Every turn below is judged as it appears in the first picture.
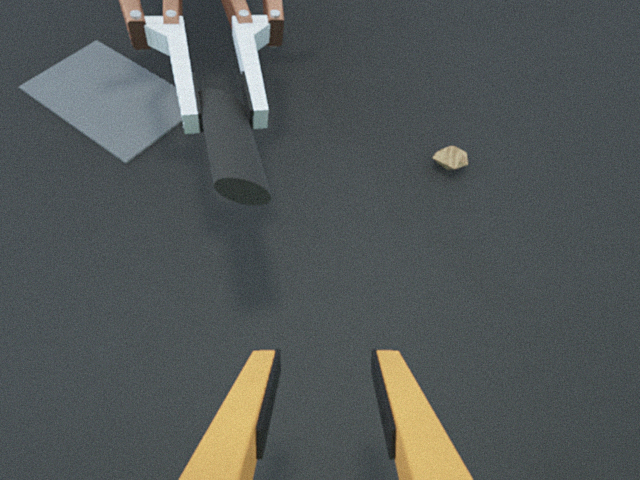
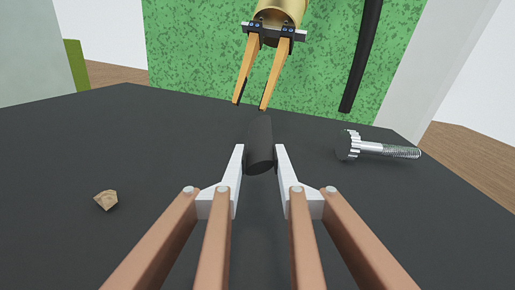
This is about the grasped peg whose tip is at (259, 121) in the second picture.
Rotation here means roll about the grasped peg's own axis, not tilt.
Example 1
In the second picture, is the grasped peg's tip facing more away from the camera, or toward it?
Away

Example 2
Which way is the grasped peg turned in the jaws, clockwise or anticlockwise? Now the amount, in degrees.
30° clockwise

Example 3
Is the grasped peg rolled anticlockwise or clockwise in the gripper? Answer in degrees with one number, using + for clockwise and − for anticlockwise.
30
